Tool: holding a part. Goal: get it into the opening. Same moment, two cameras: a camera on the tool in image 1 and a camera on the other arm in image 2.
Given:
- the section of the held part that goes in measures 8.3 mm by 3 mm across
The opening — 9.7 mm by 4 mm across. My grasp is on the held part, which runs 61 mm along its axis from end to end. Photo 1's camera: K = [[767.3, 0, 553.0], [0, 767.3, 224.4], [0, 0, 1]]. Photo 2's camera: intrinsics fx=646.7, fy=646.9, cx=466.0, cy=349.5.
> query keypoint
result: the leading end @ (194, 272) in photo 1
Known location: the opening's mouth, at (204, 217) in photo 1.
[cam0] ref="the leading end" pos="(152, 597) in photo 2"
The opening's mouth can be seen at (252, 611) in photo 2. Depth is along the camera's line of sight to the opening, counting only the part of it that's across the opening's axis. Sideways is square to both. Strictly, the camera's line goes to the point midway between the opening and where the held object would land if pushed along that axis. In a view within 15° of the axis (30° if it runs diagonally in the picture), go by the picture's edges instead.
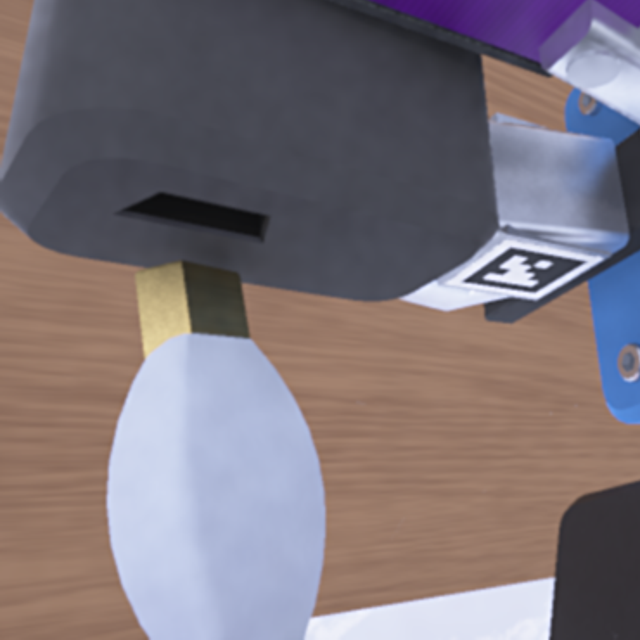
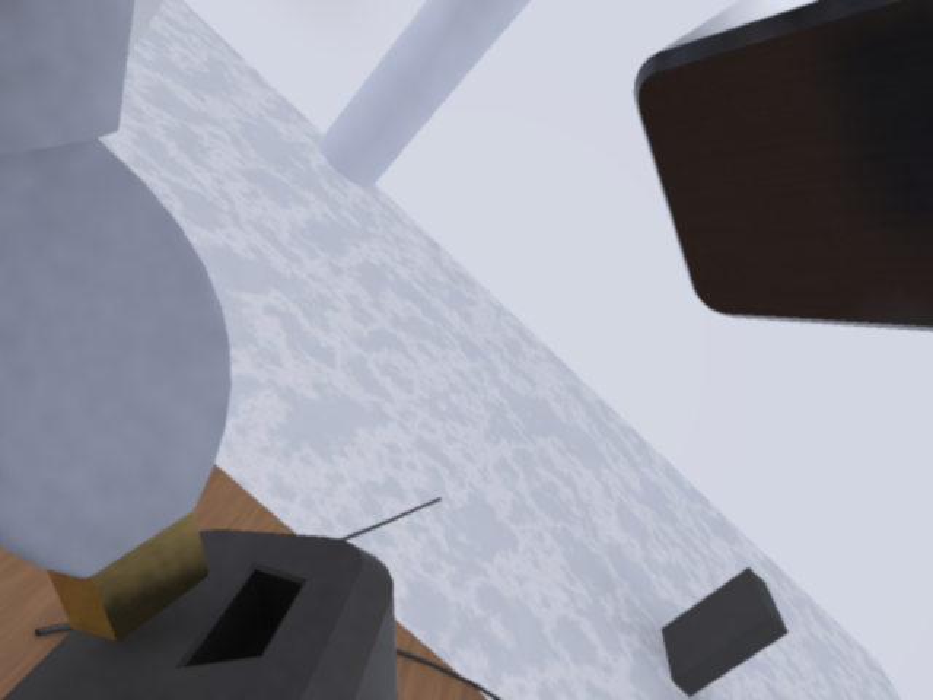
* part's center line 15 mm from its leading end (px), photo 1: (224, 476)
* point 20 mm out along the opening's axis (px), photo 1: (182, 522)
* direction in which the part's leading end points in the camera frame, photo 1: [-0.27, -0.92, 0.28]
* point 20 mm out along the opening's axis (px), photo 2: (218, 308)
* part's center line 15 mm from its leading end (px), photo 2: (82, 391)
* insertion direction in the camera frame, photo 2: [0.00, 0.96, 0.28]
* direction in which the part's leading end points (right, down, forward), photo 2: [0.02, 0.89, 0.46]
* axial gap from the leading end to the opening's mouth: 2 mm
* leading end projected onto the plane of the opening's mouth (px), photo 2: (156, 621)
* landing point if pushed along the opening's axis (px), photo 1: (196, 250)

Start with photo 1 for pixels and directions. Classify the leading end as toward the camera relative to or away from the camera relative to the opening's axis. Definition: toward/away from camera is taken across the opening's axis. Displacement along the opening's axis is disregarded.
away

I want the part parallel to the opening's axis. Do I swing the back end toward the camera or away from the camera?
toward

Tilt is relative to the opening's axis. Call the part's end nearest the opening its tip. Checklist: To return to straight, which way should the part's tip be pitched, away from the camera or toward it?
The tip should be pitched 3° away from the camera.

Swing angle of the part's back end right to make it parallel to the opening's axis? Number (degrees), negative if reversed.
-11

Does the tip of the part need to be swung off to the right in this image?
Yes.

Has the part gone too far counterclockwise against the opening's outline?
No

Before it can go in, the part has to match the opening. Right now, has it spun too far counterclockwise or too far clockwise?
clockwise

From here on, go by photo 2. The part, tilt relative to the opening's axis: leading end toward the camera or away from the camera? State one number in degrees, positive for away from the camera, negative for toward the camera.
10

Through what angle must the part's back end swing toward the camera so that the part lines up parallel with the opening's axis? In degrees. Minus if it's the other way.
-10
